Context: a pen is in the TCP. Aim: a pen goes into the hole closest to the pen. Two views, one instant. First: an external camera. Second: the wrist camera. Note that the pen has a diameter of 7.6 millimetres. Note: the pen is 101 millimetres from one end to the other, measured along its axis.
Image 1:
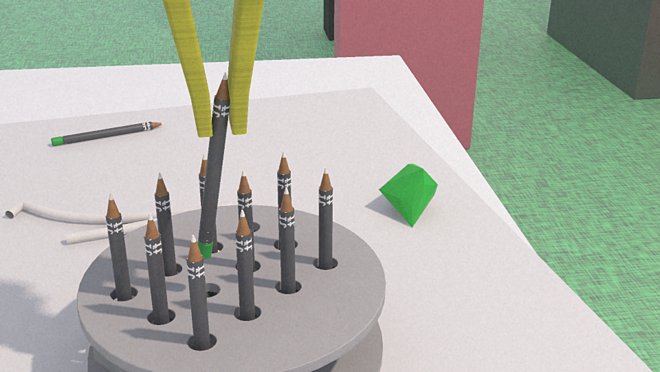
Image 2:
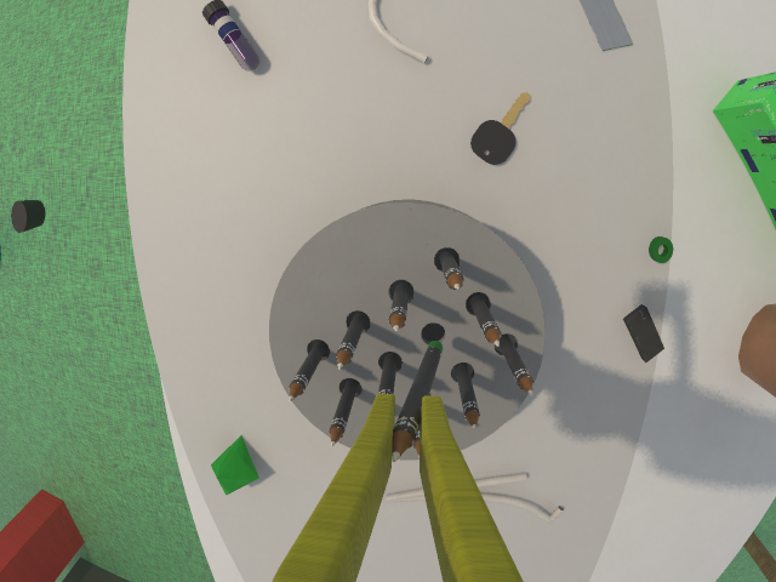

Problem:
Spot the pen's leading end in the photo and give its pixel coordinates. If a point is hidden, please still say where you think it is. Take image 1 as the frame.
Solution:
[203, 256]
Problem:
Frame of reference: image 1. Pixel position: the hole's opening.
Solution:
[206, 289]
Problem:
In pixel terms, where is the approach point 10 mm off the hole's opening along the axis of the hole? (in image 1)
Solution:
[205, 273]
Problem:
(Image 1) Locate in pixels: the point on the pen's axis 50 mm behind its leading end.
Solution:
[213, 170]
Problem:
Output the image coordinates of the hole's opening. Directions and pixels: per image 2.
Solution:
[433, 334]
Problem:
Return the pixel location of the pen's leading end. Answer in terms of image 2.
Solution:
[435, 347]
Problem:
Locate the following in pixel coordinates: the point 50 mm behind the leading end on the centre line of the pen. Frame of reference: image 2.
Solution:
[421, 387]
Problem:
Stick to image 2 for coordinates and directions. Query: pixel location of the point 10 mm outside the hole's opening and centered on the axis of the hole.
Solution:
[434, 341]
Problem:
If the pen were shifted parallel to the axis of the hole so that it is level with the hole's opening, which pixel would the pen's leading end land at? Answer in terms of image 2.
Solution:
[434, 331]
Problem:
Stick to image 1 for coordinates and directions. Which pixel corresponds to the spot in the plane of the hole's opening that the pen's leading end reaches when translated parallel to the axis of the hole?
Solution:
[206, 291]
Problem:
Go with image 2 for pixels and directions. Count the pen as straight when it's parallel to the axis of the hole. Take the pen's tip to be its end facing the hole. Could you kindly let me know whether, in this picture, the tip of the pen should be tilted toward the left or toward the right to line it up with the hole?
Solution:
The tip should be tilted toward the left.
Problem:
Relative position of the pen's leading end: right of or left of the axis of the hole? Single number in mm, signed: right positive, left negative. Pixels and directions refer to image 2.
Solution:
0.5
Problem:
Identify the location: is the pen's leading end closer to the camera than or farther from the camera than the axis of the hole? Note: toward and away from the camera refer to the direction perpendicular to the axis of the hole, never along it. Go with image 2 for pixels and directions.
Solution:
Closer
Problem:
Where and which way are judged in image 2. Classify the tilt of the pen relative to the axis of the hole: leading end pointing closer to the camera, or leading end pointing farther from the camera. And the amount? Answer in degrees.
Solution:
Farther, 5°
